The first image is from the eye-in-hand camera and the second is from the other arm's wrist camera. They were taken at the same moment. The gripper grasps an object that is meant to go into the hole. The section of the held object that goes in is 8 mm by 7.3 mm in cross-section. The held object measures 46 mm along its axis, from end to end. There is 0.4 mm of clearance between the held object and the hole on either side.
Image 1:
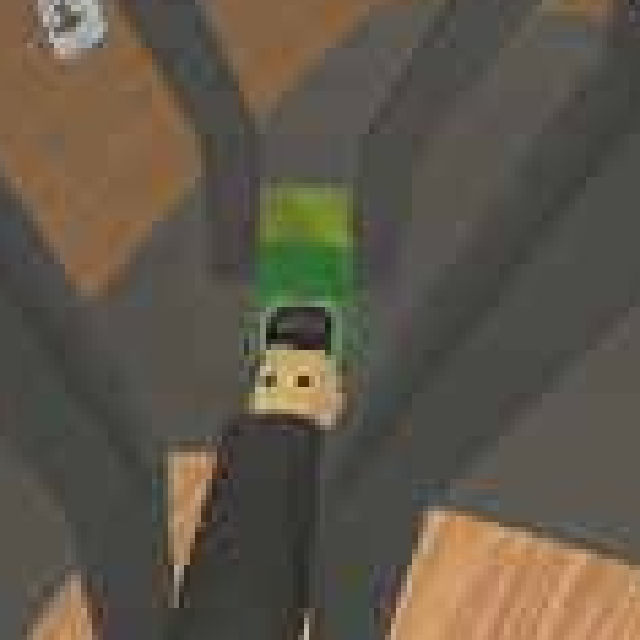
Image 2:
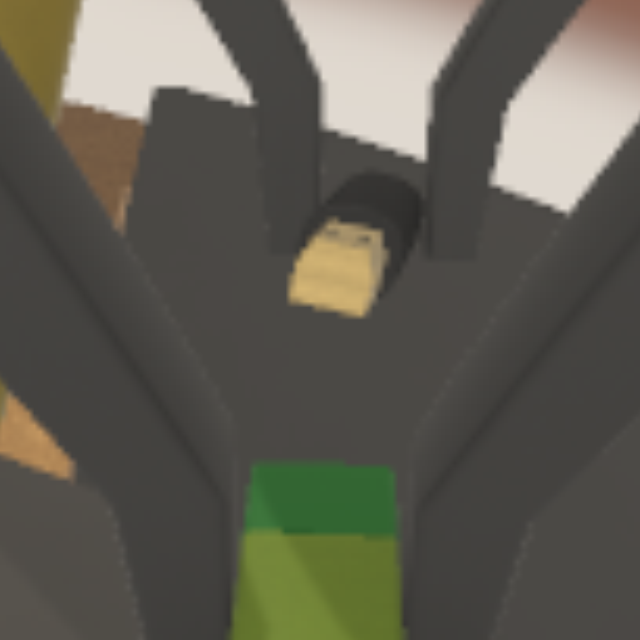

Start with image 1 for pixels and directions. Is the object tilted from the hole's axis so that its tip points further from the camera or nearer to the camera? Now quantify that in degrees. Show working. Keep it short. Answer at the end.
If it were straight, the object would be seen about 37° from end-on
It's seen about 43° from end-on
Its back end leans 43 - 37 = 6° further from the camera, so its tip points nearer to the camera
=> nearer, 6°
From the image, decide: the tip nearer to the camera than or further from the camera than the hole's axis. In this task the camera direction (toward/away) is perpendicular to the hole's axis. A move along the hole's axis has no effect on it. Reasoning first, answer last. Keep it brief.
Image 1: tip at [300, 371], hole at [301, 328]
Image 2: tip at [332, 277], hole at [321, 520]
Let g be the gap along the axis, d the offset away from image 1's camera, and s the offset to the right in image 1
s ≈ 0.1 mm
In image 1 it looks 4.8 mm out along the axis: 0.57 g + 0.82 d = 4.8
In image 2 it looks 26.2 mm out along the axis: 0.48 g - 0.88 d + 0.02 s = 26.2
Solving: g = 28.7 mm, d = -14.1 mm
=> nearer
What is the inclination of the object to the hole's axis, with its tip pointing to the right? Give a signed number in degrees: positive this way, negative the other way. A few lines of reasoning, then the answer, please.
Tip at [300, 371]
30 mm back along its center line: [248, 583]
If it were straight, that would be at [293, 566]
The difference has a component of 44.7 px to the left
At about 11.02 px/mm, that's 44.7 / 11.02 = 4.1 mm
Its back end leans asin(4.1 / 30) = 8° that way, so its tip points to the right
=> 8
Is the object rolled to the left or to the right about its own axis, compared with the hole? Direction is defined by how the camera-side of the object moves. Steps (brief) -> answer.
Across its tip, its midline runs from [263, 371] to [337, 372]
Matched to the hole, that would run from [262, 366] to [337, 377]
So it's rolled about 10° to the left
=> left
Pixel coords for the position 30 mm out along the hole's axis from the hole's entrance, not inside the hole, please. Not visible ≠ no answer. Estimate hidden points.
[295, 473]
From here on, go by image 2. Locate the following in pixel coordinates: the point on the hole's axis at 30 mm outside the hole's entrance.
[326, 392]
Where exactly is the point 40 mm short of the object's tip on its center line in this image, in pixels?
[377, 215]
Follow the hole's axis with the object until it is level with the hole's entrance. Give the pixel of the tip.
[329, 380]
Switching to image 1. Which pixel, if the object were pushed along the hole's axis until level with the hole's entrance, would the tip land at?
[304, 240]
